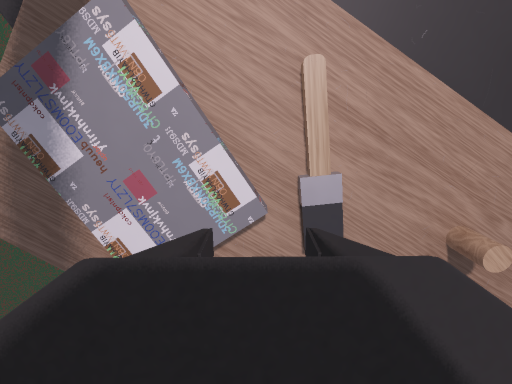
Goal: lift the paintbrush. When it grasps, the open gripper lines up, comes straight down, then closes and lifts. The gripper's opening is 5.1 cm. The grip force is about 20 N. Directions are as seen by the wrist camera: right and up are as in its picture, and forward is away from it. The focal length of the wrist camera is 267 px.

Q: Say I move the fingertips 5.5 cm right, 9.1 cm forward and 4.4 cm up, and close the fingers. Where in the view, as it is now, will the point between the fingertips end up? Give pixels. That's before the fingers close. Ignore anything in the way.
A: [319, 173]

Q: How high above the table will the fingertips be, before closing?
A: 0.6 cm

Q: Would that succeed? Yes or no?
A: Yes
